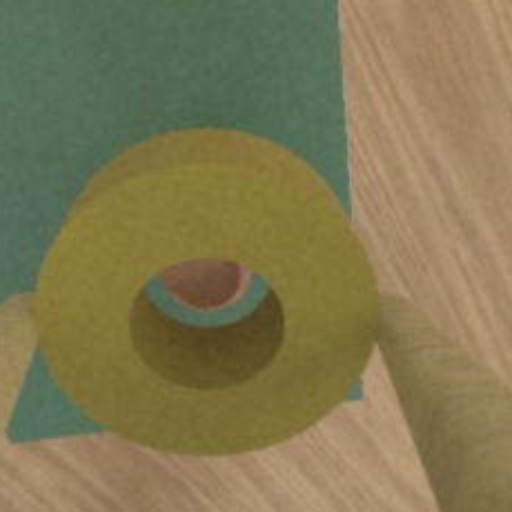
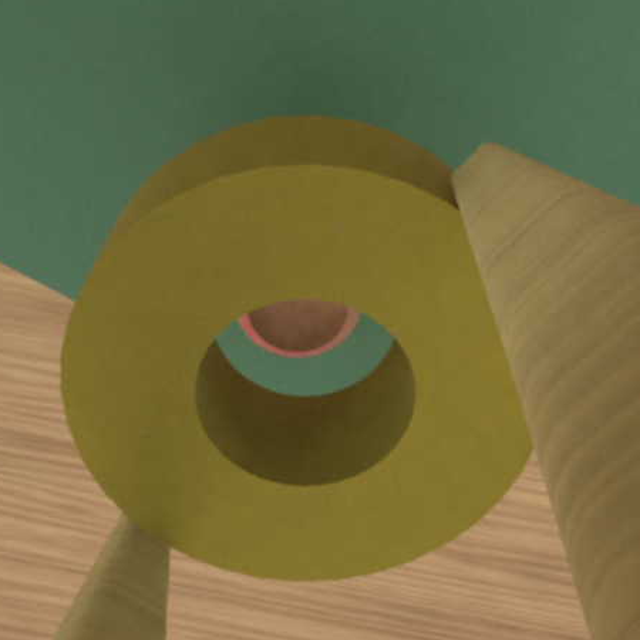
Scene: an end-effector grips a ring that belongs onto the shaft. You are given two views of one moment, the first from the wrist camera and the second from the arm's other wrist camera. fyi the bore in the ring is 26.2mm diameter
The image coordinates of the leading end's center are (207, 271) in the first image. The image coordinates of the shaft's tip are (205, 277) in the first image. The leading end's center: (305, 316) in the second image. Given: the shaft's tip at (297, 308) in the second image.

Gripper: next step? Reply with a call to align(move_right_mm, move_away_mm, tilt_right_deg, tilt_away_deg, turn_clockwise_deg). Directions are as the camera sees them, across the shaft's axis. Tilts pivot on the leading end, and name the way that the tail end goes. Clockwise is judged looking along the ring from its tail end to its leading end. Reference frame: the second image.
align(-1.1, -1.2, 0, 0, 0)
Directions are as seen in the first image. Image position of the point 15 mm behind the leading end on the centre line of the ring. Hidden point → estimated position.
(207, 311)
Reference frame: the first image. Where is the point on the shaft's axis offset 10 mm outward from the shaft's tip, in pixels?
(205, 303)
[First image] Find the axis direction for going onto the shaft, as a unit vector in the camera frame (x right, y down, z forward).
[0.00, -0.42, 0.91]
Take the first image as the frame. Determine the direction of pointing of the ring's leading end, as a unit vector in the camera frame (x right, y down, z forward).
[0.00, -0.42, 0.91]
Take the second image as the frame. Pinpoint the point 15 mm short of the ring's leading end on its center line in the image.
(305, 374)
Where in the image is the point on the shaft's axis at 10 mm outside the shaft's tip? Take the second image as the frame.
(296, 344)
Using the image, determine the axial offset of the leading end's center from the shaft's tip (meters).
0.0002
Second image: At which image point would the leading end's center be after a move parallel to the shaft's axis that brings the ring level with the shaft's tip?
(305, 316)
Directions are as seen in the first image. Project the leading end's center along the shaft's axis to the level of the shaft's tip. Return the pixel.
(207, 270)
